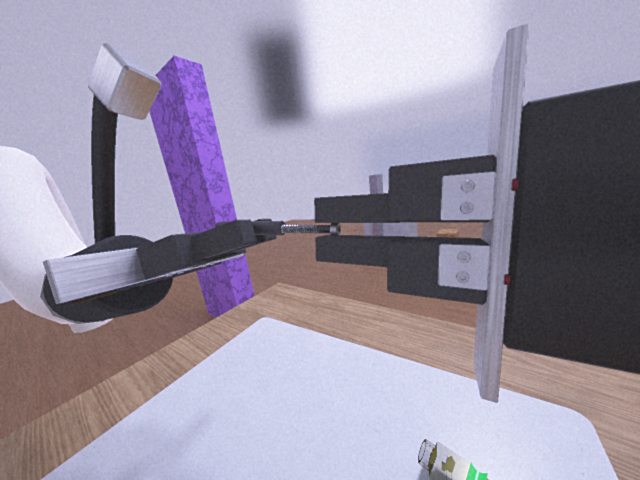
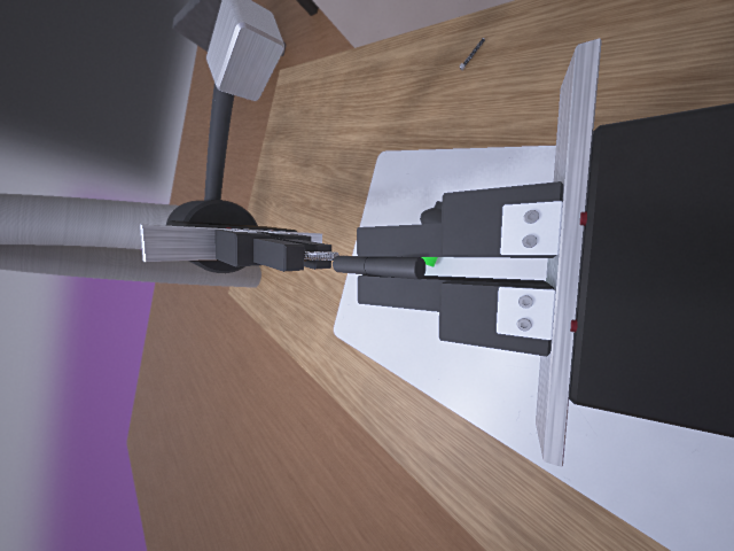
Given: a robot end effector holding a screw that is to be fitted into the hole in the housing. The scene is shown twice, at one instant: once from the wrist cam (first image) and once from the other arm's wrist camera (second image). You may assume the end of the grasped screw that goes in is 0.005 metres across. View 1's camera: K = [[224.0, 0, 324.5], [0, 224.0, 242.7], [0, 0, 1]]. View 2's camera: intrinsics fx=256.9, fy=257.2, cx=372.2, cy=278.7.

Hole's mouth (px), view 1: [282, 228]
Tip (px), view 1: [282, 229]
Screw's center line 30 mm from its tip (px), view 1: [329, 229]
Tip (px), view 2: [336, 256]
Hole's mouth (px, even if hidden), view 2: [339, 264]
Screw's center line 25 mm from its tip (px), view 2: [309, 255]
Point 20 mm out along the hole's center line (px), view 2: [316, 262]
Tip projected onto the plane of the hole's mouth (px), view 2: [339, 256]
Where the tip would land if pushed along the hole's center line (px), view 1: [278, 229]
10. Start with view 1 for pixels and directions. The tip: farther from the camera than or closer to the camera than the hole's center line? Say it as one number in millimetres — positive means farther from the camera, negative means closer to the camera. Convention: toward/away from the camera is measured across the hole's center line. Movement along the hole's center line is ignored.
-4.0
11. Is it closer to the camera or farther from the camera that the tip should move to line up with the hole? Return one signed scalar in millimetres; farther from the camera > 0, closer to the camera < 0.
4.0
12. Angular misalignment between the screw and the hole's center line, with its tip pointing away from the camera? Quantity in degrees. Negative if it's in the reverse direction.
0
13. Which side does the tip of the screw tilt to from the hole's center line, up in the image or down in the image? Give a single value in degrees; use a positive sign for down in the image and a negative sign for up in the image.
0
